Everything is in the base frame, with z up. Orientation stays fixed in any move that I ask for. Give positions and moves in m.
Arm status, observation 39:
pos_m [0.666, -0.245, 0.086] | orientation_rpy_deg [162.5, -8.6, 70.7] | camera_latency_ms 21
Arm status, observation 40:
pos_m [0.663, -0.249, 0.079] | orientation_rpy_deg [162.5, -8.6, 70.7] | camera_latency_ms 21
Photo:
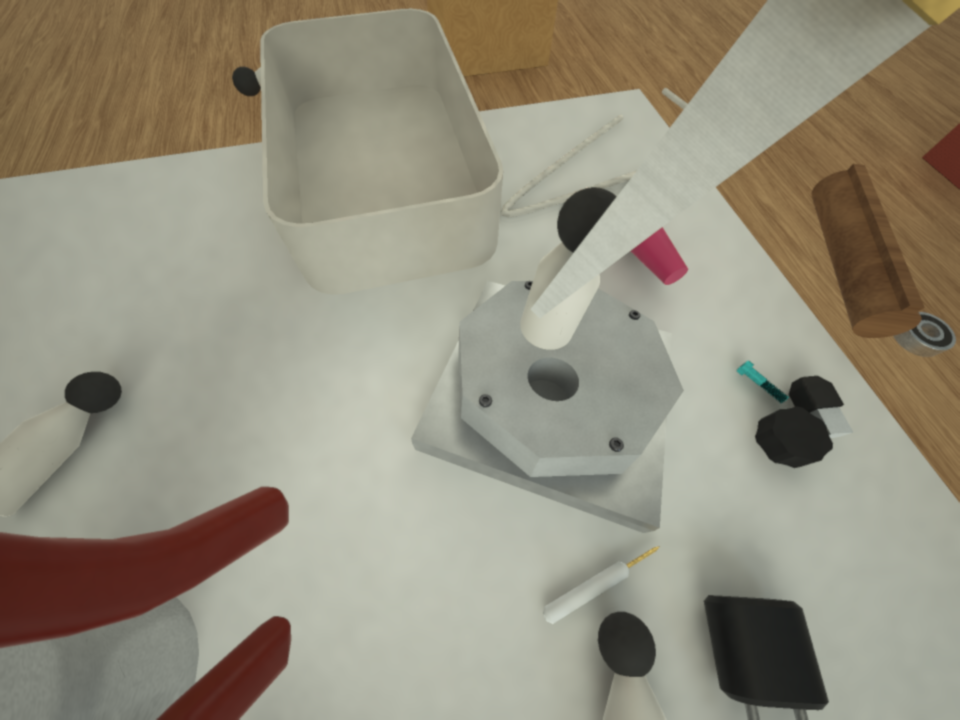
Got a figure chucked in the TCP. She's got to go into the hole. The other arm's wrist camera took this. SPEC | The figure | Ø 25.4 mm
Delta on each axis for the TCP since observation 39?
[-0.003, -0.004, -0.007]
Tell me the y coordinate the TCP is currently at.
-0.249 m
